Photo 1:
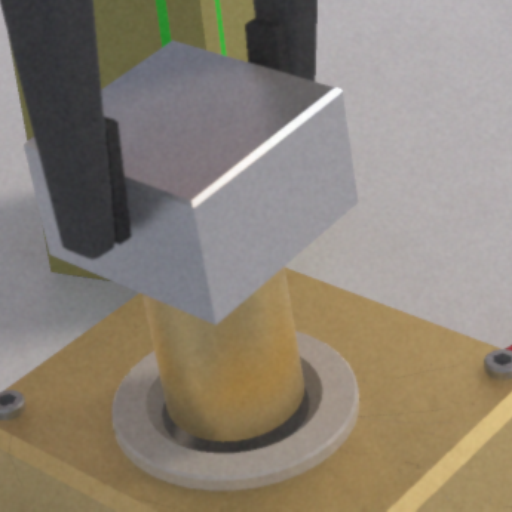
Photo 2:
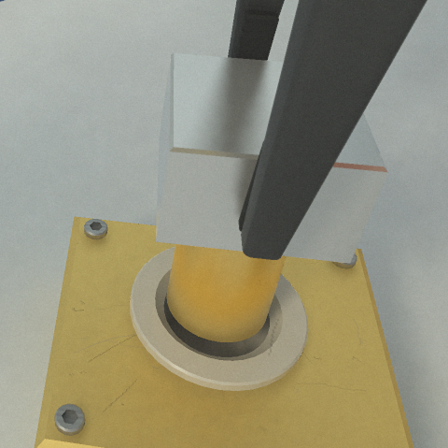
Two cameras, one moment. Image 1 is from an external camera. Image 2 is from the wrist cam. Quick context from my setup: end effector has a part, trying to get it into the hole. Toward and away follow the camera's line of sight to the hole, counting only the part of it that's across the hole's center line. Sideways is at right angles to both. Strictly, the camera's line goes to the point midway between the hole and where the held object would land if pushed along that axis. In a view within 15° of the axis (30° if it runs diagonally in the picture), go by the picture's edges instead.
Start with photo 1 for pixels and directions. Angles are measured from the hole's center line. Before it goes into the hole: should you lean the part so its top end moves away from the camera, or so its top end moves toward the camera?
away
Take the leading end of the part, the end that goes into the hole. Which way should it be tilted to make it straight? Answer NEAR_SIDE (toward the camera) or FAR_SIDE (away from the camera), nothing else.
NEAR_SIDE
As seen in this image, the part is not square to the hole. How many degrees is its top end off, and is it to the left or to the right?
2 degrees, to the left
